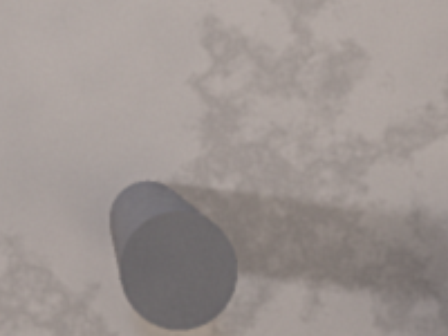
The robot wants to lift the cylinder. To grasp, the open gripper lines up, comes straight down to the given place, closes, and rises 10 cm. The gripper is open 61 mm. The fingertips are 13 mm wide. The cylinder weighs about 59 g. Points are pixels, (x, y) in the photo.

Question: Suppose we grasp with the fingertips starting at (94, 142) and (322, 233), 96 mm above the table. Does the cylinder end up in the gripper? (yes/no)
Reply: no
